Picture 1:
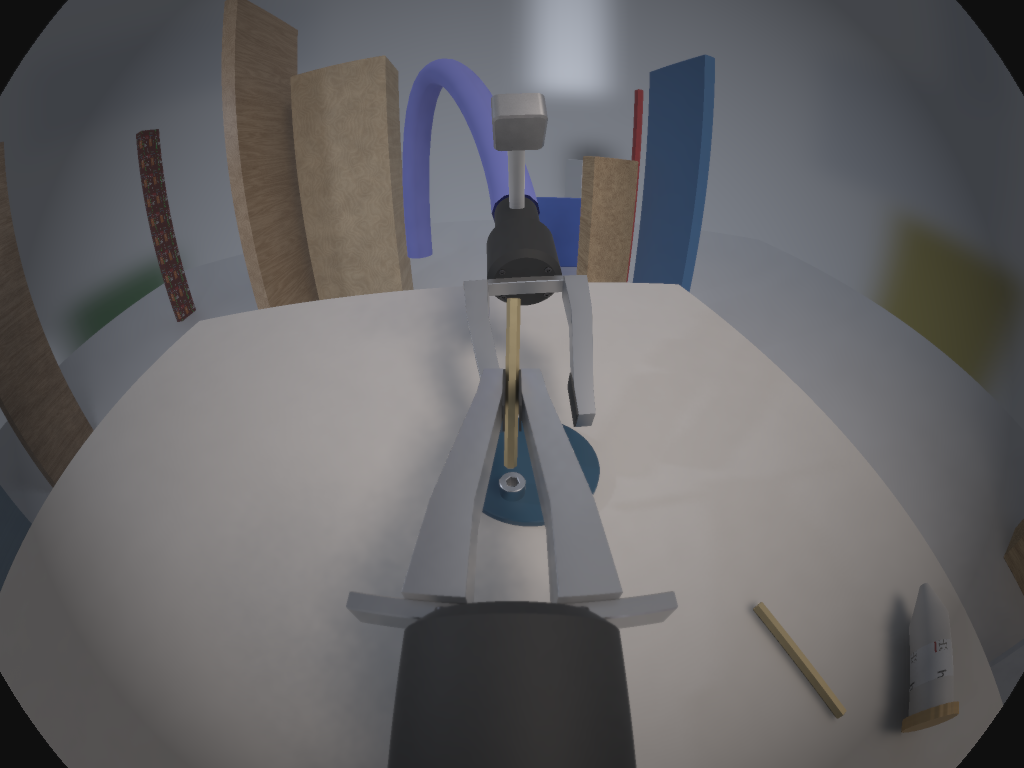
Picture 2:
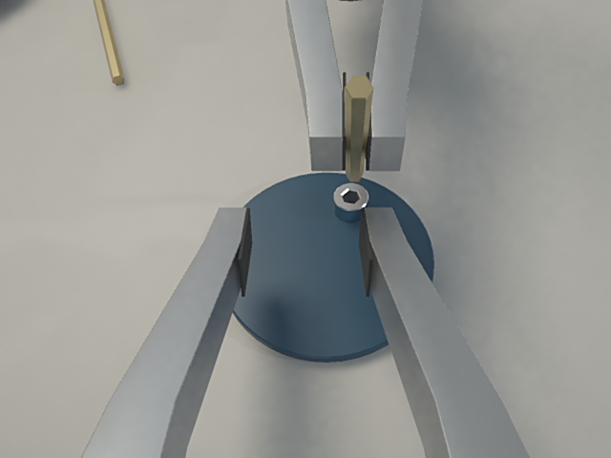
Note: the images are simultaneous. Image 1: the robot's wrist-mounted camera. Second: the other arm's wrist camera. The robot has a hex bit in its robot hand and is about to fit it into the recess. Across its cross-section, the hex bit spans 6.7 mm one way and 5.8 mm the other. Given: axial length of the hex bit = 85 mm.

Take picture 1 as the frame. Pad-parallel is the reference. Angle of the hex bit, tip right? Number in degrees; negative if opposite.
-1
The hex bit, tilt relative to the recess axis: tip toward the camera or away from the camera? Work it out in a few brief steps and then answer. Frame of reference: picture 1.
If it were straight, the hex bit would be seen about 42° from end-on
It's seen about 68° from end-on
Its upper end leans 68 - 42 = 26° away from the camera, so its tip points toward the camera
Answer: toward
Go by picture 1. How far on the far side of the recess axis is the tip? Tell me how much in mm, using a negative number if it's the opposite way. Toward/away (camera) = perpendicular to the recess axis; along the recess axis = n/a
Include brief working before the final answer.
Picture 1: tip at (510, 466), recess at (512, 481)
Picture 2: tip at (354, 174), recess at (351, 196)
Let g be the gap along the axis, d the offset away from picture 1's camera, and s the offset to the right in picture 1
s ≈ -1.0 mm
In picture 1 it looks 7.7 mm out along the axis: 0.64 g + 0.77 d = 7.7
In picture 2 it looks 8.5 mm out along the axis: 0.61 g - 0.79 d - 0.03 s = 8.5
Solving: g = 12.9 mm, d = -0.7 mm
Answer: -0.7
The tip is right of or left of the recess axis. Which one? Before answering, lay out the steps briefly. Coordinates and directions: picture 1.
Tip at (510, 466), recess at (512, 481)
Gap along the axis ≈ 13.0 mm
Pushed straight in, it lands at (510, 482)
Its miss has a component of 1.8 px left
Scale that way ≈ 1.85 px/mm
Offset = 1.8 / 1.85 = 1.0 mm
Answer: left
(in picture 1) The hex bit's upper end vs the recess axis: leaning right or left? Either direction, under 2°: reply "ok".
ok
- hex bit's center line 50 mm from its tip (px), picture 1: (512, 369)
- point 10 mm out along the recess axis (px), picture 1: (512, 469)
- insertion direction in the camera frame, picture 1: [0.00, 0.82, 0.58]
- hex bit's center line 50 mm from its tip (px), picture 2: (356, 134)
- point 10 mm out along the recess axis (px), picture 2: (351, 180)
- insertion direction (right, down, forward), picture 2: [0.05, 0.55, 0.83]
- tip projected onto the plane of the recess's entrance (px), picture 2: (353, 194)
